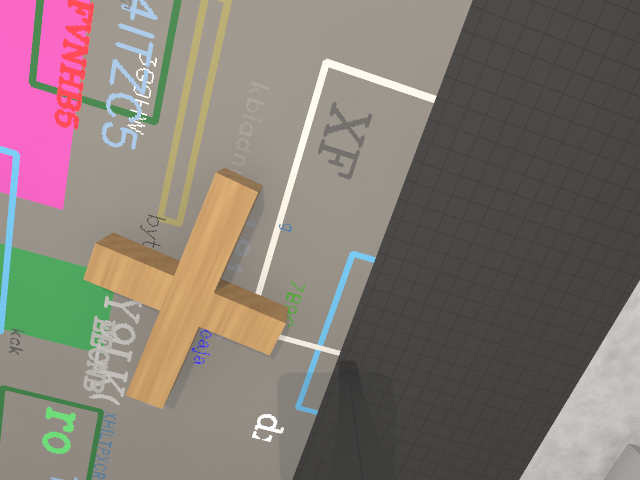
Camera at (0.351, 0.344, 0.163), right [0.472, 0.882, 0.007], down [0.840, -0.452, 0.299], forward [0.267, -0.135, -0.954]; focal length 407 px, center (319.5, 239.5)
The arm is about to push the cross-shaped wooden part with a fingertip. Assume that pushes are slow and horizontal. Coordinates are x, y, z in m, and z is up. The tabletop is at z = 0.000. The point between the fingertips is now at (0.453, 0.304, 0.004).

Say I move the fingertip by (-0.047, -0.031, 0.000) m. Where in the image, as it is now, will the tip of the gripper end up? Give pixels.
(233, 311)

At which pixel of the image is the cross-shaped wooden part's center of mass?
(191, 294)

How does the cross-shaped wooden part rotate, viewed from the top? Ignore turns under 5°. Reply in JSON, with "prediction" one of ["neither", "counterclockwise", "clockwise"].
{"prediction": "neither"}
